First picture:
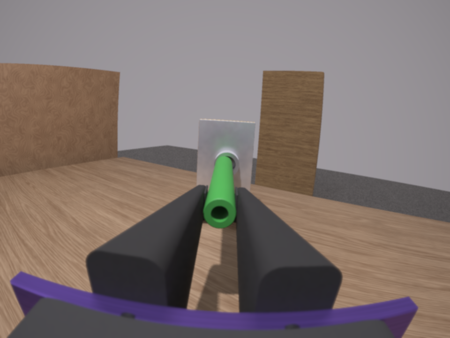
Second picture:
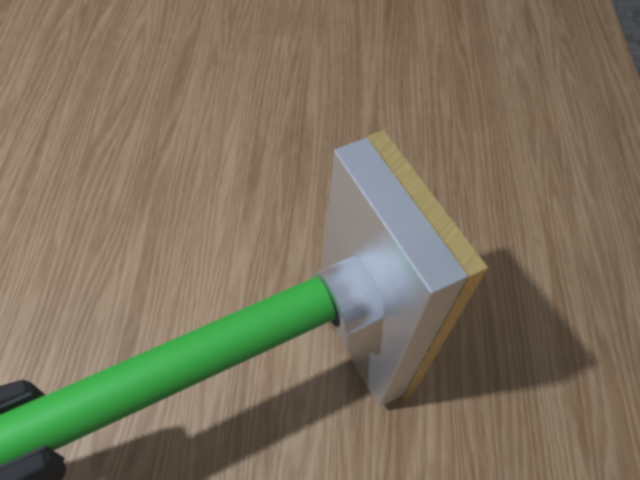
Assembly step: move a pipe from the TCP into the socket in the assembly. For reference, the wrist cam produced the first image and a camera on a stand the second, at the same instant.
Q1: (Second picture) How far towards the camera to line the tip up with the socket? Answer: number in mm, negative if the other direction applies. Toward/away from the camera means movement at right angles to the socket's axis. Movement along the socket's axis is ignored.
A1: +0.9
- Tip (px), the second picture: (324, 298)
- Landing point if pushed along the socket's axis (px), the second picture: (324, 298)
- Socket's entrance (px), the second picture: (328, 304)
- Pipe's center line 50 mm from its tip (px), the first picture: (222, 176)
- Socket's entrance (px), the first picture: (226, 164)
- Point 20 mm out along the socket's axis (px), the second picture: (277, 327)
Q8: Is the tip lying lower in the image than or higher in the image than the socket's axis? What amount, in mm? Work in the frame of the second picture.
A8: Higher, 2.8 mm
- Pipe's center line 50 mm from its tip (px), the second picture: (193, 357)
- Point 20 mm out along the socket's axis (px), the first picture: (226, 169)
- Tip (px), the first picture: (223, 164)
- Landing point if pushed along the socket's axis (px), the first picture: (223, 164)
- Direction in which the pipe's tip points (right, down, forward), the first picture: [0.01, -0.21, 0.98]
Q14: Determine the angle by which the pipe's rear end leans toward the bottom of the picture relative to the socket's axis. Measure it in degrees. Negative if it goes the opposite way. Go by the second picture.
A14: +1
